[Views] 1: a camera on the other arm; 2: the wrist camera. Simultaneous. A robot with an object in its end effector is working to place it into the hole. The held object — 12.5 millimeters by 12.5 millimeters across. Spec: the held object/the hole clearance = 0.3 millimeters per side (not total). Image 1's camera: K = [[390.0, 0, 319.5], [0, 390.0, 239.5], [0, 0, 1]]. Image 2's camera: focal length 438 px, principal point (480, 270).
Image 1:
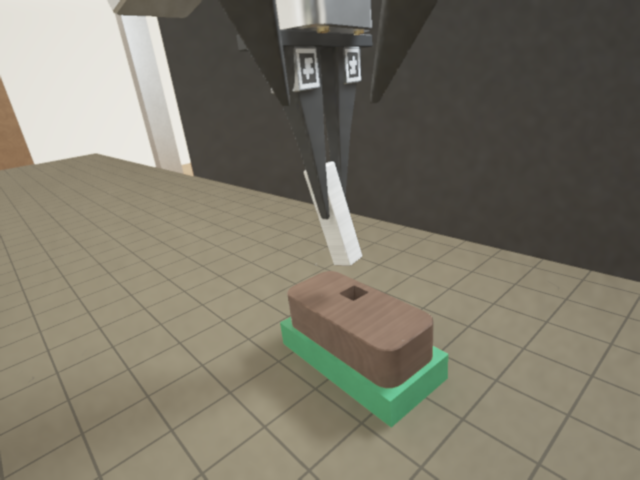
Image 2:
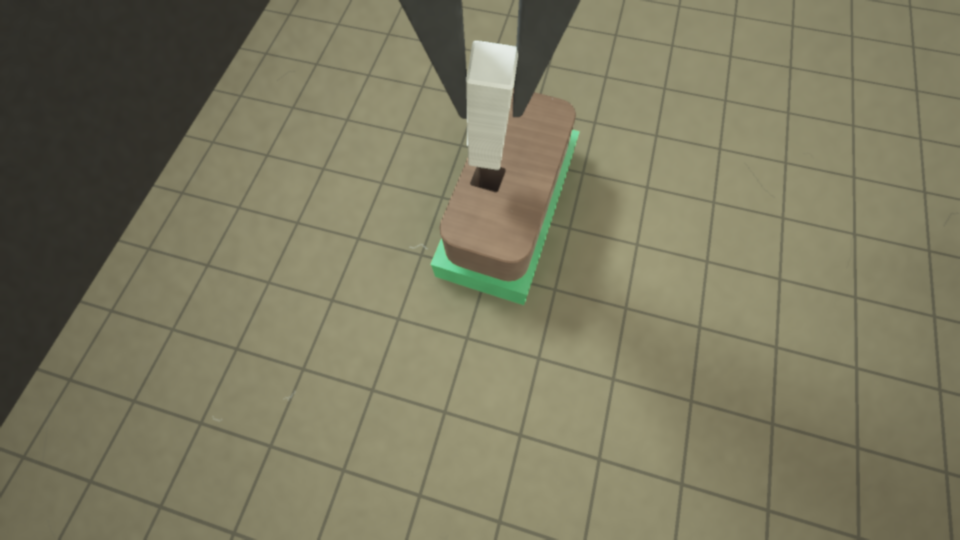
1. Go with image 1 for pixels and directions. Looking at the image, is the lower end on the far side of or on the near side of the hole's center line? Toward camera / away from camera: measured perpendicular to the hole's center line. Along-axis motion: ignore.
Far side

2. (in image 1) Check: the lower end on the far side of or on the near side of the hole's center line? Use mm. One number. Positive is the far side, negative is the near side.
2

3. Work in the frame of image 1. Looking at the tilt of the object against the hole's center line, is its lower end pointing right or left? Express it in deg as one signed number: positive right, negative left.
12

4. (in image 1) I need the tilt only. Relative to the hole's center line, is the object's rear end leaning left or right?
Left

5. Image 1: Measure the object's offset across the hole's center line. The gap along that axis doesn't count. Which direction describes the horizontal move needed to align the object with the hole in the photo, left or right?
Right

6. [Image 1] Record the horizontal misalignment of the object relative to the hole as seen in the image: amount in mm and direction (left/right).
2 mm left

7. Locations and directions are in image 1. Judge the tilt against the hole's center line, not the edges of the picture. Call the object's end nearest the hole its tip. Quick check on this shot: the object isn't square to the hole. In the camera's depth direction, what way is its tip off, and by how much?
Toward the camera, 4°

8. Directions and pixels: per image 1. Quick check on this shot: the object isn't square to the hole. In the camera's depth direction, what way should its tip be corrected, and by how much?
Away from the camera, 4°

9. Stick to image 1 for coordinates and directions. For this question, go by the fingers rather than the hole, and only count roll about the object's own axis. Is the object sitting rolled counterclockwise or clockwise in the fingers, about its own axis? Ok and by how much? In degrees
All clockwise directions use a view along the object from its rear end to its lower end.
Clockwise, 10 degrees

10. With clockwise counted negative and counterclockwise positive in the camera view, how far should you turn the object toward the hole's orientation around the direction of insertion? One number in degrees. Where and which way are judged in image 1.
-10°

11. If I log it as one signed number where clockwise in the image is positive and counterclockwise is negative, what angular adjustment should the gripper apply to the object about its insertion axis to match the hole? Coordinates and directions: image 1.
10°

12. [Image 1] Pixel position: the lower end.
(348, 261)

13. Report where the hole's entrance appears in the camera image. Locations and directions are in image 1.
(353, 292)

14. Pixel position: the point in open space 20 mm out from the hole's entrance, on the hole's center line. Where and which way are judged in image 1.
(351, 262)

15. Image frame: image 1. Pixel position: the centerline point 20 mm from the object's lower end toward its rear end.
(338, 229)

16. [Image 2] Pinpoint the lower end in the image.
(485, 153)

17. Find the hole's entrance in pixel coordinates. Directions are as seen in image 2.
(488, 176)

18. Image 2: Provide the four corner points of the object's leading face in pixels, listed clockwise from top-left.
(474, 138), (501, 142), (497, 168), (469, 164)

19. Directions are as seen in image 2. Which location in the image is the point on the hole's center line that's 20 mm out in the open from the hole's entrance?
(487, 148)

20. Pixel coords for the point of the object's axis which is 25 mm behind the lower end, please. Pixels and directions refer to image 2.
(488, 122)

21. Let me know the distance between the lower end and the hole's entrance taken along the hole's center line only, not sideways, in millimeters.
20 mm

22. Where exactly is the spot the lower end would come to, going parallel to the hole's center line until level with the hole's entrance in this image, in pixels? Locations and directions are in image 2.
(486, 181)

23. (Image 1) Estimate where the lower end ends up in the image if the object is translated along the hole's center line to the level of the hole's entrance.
(350, 291)
